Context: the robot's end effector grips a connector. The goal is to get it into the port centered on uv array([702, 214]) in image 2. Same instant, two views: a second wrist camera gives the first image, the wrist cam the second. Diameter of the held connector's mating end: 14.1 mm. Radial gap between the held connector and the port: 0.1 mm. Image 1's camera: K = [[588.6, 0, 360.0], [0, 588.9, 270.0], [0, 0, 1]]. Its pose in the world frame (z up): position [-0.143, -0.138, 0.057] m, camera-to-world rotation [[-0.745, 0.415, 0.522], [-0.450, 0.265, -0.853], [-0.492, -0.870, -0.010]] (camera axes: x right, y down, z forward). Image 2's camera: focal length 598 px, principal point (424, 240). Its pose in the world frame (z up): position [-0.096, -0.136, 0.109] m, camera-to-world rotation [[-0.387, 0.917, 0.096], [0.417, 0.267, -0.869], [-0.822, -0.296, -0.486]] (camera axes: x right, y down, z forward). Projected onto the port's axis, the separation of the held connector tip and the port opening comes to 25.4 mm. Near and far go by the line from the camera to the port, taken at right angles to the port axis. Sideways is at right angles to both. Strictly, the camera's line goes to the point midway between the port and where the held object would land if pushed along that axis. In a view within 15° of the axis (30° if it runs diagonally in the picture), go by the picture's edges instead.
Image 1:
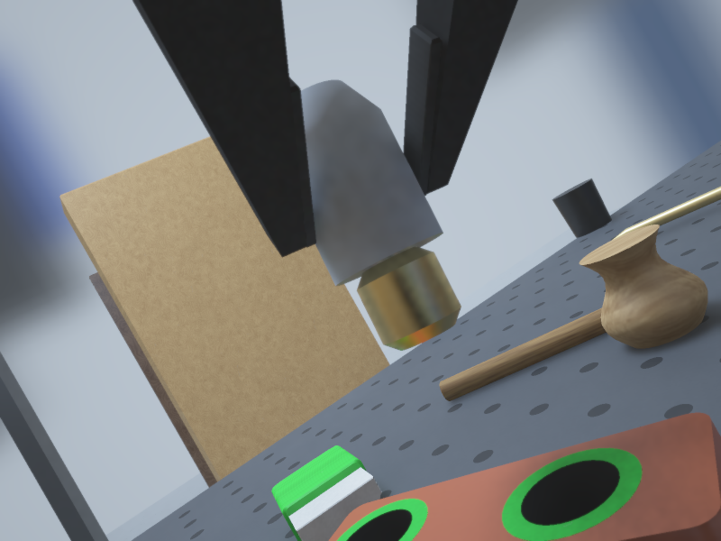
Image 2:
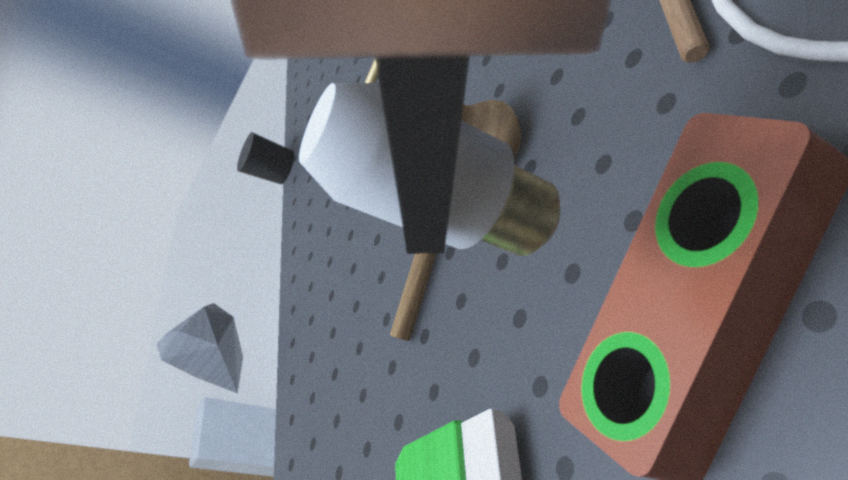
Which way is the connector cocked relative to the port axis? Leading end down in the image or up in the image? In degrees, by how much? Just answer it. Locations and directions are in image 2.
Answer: 0°

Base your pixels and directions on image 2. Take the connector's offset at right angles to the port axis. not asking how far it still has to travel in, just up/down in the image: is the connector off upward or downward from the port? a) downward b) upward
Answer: a

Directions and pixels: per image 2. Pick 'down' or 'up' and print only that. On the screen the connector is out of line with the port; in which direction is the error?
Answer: down

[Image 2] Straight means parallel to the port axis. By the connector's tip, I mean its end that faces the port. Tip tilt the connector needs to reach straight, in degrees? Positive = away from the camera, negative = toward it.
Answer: +5°

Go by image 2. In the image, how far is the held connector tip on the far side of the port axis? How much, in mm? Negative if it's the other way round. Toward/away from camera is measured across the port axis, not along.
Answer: 8.8
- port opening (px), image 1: (568, 491)
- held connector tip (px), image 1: (427, 337)
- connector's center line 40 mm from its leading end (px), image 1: (319, 120)
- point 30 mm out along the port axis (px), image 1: (461, 300)
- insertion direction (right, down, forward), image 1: [0.49, 0.87, 0.01]
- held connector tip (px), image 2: (541, 222)
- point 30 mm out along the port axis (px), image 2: (590, 154)
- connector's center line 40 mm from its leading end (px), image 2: (337, 132)
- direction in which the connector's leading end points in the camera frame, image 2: [0.85, 0.33, 0.41]
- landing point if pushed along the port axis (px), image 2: (634, 261)
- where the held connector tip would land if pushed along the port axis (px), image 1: (504, 472)

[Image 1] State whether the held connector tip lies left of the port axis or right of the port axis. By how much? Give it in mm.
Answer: left, 7.0 mm
